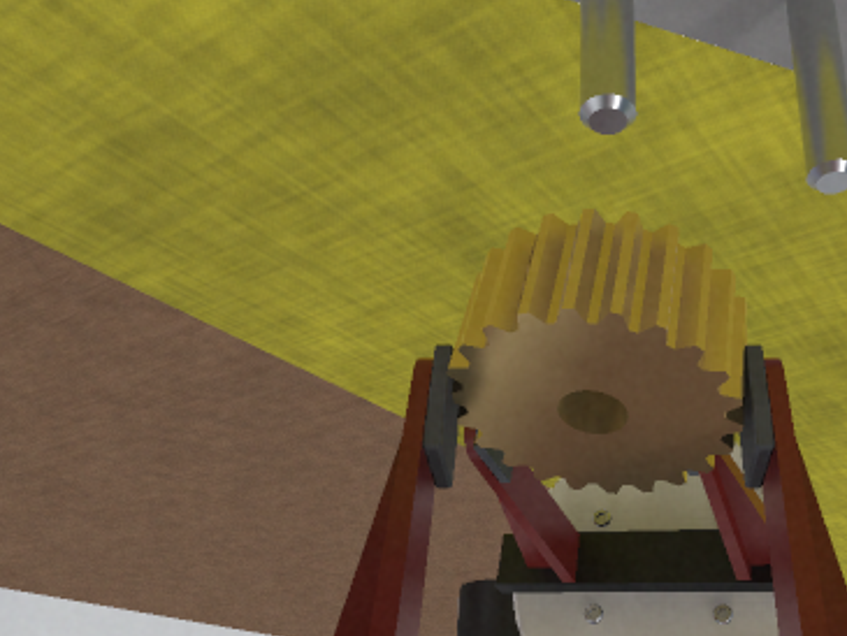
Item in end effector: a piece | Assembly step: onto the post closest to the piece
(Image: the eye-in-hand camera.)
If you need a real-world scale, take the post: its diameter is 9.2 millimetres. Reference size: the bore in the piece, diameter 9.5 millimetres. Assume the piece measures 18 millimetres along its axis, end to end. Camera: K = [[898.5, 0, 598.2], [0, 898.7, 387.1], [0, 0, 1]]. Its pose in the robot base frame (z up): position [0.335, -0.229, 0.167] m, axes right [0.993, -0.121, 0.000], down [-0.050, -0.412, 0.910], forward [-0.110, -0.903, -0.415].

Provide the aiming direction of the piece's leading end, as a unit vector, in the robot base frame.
[0.10, -0.25, -0.96]
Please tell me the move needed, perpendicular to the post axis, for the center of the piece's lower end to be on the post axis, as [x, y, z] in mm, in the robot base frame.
[0.1, 1.6, 0.0]
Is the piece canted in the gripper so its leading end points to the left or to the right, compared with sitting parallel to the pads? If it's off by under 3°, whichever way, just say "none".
Right
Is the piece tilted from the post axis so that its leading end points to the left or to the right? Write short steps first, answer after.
Leading end at [609, 315]
10 mm back along its center line: [600, 368]
If it were straight, that would be at [609, 377]
The difference has a component of 9.3 px to the left
At about 7.18 px/mm, that's 9.3 / 7.18 = 1.3 mm
Its back end leans asin(1.3 / 10) = 7° that way, so its leading end points to the right
Answer: Right
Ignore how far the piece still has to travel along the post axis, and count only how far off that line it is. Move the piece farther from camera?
No
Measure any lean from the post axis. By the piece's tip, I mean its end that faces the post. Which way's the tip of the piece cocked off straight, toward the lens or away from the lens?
Away
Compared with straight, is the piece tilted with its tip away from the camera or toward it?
It's tilted with its tip away from the camera.
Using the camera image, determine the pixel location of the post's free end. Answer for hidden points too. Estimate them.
[607, 121]
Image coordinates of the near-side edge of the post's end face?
[607, 107]
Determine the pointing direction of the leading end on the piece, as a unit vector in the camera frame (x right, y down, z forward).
[0.13, -0.78, 0.62]
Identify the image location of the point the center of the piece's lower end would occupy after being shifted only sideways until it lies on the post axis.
[609, 310]
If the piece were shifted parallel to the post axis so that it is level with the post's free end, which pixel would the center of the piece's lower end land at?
[608, 128]
